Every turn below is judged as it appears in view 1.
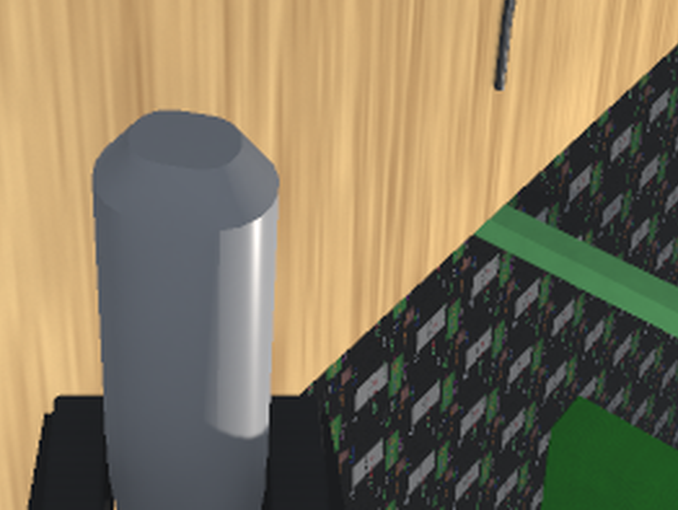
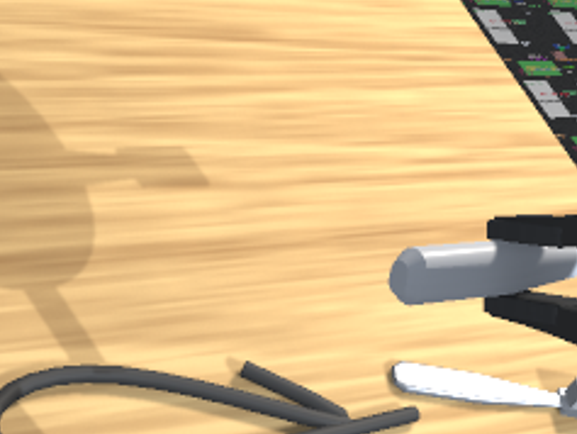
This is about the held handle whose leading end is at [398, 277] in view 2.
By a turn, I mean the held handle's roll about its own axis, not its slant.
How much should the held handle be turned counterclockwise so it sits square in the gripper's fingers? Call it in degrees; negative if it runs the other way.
14

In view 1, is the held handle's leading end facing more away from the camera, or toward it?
Toward
